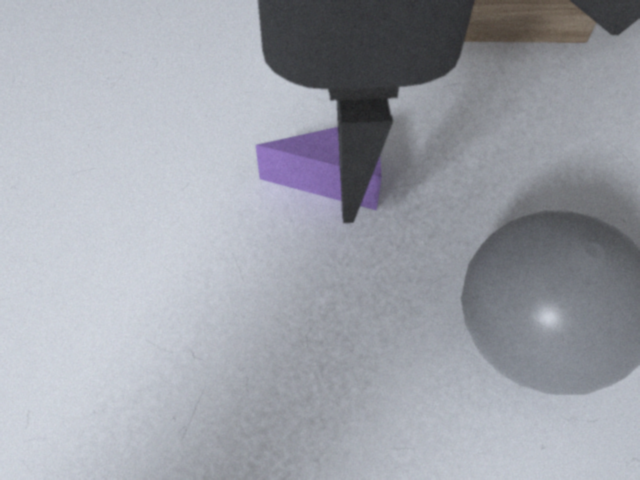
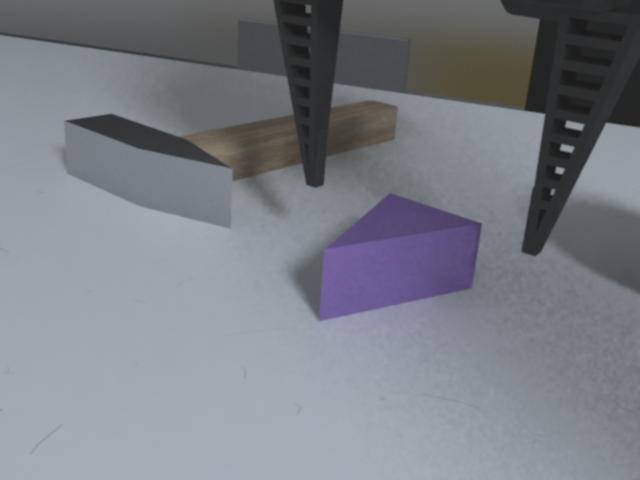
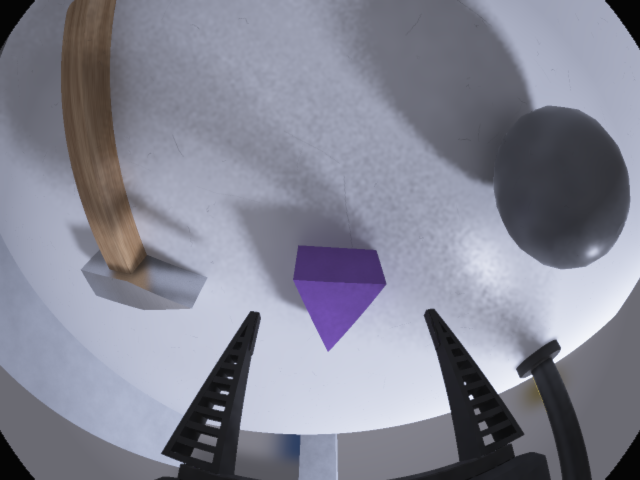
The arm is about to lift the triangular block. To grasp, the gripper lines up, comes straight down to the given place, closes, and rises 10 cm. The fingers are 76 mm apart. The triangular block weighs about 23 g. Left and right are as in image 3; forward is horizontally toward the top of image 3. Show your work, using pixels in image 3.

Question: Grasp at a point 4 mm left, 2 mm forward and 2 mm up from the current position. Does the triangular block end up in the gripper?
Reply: Open fingertips: (250, 314) and (420, 313)
Their height above the table: 28 mm
Way in: clear.
Between the pads: nothing. They close 5 mm short of it.
Answer: No.
